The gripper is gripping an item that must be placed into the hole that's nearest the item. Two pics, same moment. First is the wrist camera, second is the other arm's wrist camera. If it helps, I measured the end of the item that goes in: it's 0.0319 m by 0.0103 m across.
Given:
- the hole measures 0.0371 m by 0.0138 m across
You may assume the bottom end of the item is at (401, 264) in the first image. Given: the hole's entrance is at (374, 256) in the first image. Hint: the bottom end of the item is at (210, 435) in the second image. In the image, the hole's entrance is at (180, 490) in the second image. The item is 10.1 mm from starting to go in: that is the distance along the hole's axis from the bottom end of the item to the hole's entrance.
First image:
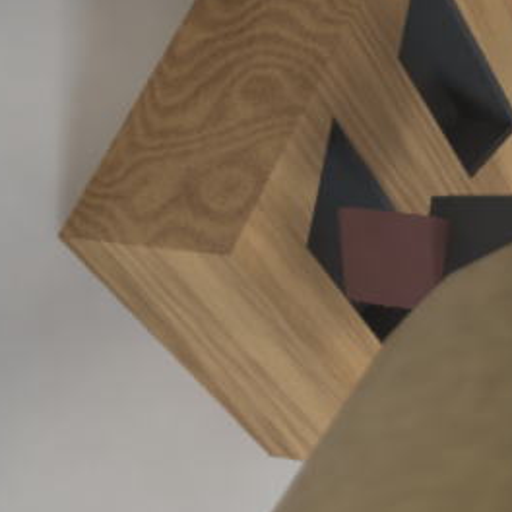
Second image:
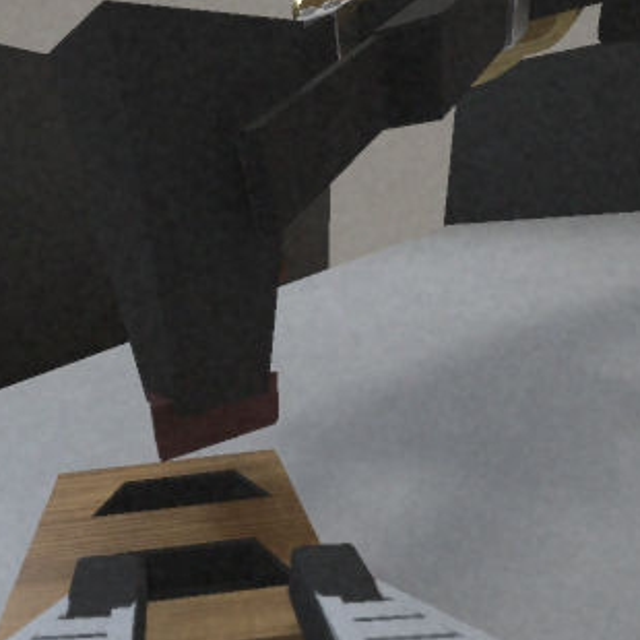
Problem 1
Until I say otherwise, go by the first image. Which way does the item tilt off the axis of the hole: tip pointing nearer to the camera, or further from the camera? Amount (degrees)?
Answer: 0°

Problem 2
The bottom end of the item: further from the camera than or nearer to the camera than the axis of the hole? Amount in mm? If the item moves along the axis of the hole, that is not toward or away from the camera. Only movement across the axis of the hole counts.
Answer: 9.9 mm nearer

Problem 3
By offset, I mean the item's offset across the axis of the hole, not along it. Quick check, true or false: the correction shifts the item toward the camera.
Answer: False

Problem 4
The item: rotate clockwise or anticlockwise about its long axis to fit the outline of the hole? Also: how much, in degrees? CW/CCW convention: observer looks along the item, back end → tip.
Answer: 28° clockwise

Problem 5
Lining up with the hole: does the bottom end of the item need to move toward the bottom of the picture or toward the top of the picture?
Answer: up

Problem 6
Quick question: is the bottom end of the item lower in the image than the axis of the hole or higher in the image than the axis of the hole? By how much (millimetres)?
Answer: 0.7 mm lower
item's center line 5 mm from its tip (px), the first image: (436, 268)
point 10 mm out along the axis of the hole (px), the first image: (441, 263)
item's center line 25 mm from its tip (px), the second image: (199, 324)
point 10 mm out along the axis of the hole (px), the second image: (175, 450)
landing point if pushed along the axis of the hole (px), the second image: (214, 475)
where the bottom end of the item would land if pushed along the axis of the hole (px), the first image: (330, 256)
